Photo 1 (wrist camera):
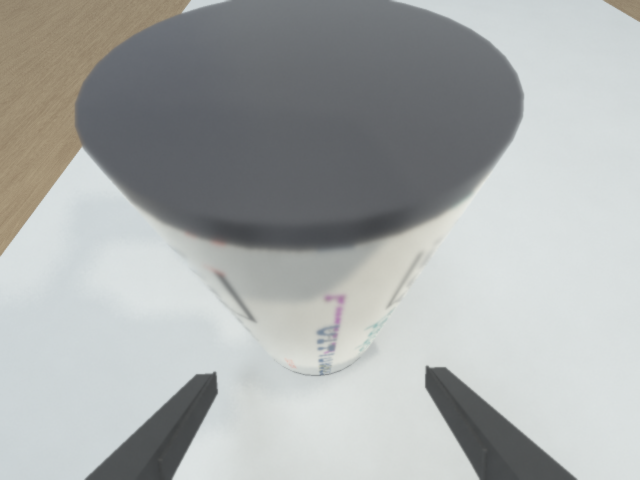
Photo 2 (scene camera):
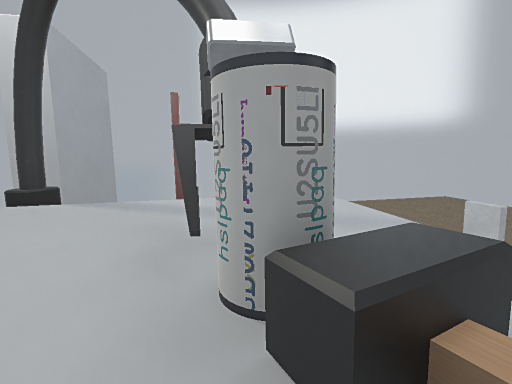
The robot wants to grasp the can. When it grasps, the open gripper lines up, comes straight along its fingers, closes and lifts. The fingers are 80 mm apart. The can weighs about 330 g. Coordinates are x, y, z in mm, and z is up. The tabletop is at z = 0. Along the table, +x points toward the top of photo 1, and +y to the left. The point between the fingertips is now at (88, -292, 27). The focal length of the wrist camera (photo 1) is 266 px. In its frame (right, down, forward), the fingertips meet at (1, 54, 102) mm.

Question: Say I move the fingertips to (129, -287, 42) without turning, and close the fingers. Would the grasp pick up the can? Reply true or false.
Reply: true
